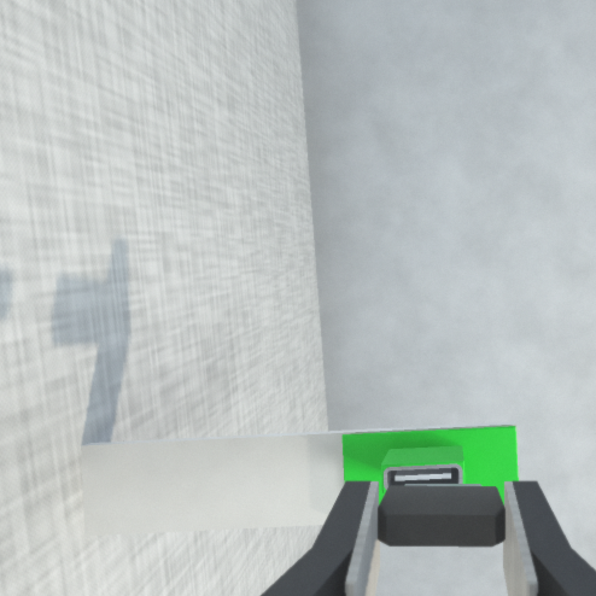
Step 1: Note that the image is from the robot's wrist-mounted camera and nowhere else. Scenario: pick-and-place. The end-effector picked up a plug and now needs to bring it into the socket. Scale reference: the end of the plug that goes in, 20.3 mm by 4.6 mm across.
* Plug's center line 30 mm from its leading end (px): (441, 520)
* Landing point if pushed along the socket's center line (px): (443, 476)
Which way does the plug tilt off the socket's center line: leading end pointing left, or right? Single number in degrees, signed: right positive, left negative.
0.1
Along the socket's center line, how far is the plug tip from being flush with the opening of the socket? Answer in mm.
Can't tell exactly from nearly end-on: roughly 11 to 31 mm. A side view would settle it.
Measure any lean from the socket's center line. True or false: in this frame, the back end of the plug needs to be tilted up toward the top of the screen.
False
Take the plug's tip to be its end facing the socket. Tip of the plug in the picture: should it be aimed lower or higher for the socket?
higher
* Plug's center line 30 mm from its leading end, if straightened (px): (441, 525)
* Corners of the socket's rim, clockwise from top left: (386, 470), (458, 467), (459, 484), (387, 488)
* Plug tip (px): (443, 492)
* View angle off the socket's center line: 12.2°
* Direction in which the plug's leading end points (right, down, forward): [0.01, 0.05, 1.00]
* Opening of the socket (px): (423, 477)
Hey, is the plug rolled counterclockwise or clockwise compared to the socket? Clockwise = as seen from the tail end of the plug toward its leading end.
Clockwise
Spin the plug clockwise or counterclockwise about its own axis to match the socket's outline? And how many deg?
Counterclockwise, 3.0°
